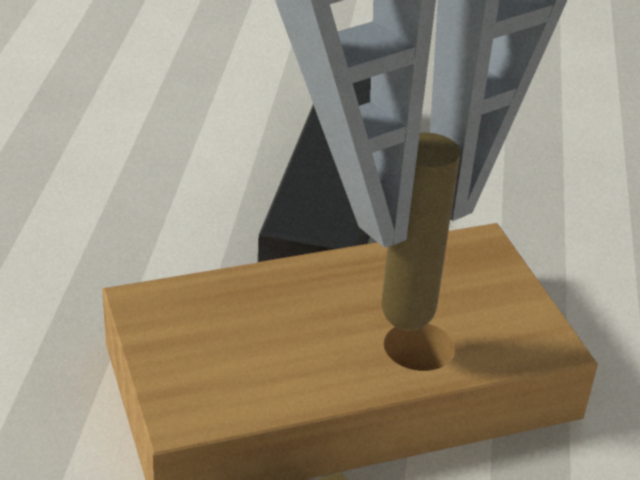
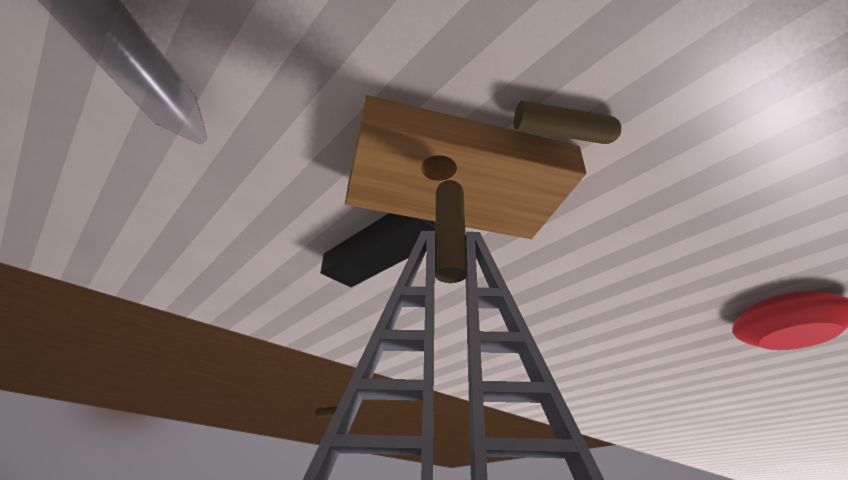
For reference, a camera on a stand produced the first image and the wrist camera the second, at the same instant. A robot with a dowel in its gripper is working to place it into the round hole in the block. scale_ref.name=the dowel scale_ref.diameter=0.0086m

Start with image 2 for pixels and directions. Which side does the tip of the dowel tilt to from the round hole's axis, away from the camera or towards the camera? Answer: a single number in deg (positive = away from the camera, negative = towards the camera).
0
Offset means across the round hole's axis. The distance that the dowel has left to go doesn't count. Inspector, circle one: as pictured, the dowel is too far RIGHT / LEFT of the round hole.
Right
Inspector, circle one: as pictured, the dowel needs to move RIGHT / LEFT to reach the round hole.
Left
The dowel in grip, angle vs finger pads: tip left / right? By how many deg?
0 degrees
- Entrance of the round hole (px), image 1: (419, 346)
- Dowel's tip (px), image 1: (406, 323)
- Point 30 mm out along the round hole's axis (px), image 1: (440, 194)
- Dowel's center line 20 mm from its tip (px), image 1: (420, 221)
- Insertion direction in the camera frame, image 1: [-0.06, 0.79, 0.62]
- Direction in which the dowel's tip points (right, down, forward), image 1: [-0.06, 0.79, 0.62]
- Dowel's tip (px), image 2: (449, 183)
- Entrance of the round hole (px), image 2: (438, 168)
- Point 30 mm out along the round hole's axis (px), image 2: (438, 247)
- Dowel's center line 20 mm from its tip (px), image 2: (450, 236)
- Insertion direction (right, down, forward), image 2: [0.02, -0.82, 0.57]
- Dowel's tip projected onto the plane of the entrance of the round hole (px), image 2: (449, 168)
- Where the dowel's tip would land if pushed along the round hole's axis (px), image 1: (402, 353)
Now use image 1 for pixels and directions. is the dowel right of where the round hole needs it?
no
